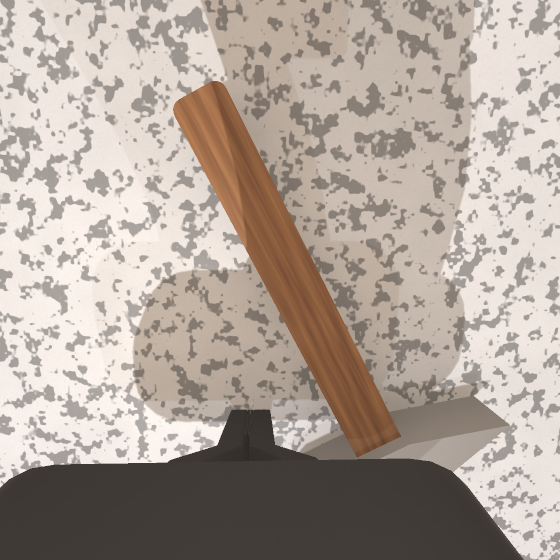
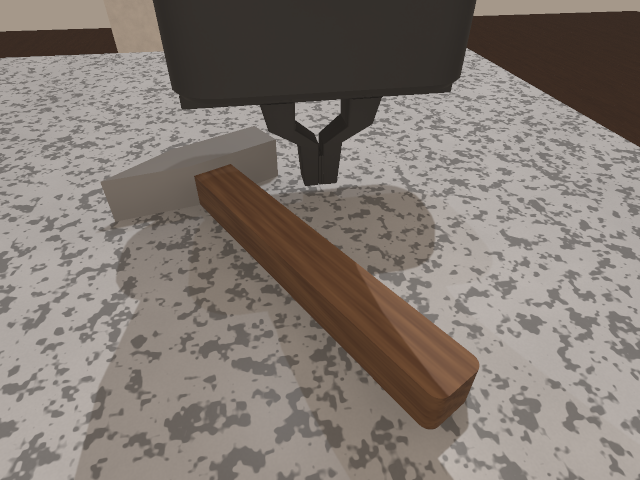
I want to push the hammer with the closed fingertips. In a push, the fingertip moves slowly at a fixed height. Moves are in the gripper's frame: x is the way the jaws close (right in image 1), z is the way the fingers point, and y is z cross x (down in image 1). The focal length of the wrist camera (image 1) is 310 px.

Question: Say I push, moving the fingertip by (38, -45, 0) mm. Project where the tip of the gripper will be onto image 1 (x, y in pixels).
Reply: (344, 320)

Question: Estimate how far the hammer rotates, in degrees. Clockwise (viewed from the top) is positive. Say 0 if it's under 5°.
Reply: 26
